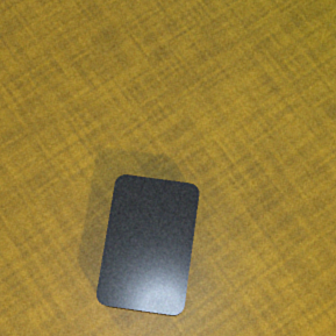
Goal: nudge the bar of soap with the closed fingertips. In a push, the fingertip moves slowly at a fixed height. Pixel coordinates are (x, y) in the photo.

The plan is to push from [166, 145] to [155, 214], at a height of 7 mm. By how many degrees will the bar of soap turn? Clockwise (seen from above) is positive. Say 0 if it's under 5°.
0
